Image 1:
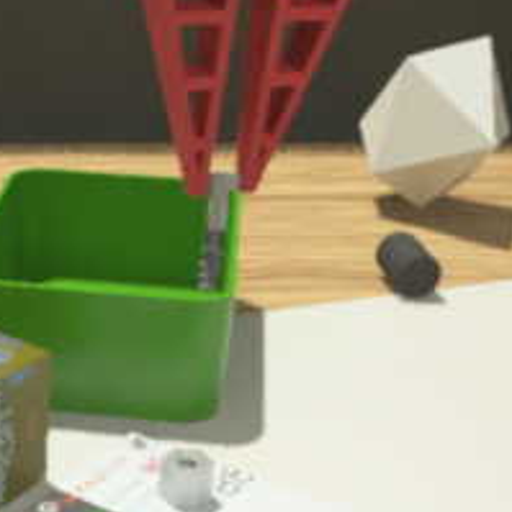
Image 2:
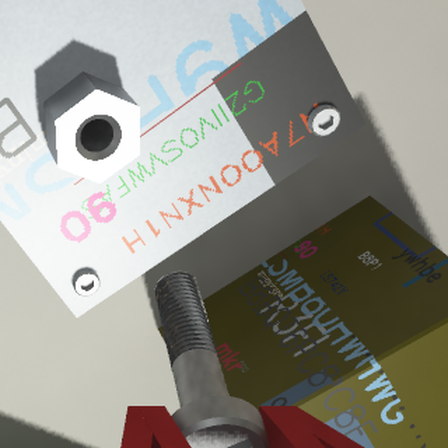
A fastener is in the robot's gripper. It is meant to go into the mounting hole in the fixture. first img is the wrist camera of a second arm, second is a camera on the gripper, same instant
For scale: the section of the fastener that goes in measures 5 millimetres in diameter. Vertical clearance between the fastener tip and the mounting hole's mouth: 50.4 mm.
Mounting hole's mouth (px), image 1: (188, 460)
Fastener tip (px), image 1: (207, 286)
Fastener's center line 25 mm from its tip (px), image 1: (220, 184)
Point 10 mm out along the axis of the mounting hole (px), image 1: (192, 429)
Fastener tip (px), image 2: (175, 287)
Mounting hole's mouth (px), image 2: (98, 137)
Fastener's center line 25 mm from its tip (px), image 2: (213, 436)
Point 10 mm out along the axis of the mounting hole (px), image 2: (111, 156)
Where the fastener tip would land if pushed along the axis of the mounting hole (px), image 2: (92, 155)
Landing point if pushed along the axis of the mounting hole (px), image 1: (186, 455)
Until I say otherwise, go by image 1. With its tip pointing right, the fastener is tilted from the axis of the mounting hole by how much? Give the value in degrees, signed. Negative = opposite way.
0
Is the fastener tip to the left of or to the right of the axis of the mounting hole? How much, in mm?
Left, 0.6 mm
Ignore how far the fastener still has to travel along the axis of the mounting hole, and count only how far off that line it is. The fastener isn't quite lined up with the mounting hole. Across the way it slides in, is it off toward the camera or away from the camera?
away
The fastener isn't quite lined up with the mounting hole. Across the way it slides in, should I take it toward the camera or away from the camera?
toward
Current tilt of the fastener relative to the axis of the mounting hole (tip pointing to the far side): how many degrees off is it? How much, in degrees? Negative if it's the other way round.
-12
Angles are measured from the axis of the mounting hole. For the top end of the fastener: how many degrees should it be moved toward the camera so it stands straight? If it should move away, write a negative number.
+12°
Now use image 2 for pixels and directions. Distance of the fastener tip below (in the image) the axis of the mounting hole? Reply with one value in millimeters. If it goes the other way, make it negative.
2.8
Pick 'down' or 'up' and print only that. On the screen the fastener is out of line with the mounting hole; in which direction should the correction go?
up
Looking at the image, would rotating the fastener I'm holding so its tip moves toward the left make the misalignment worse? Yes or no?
No
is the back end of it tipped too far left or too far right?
left
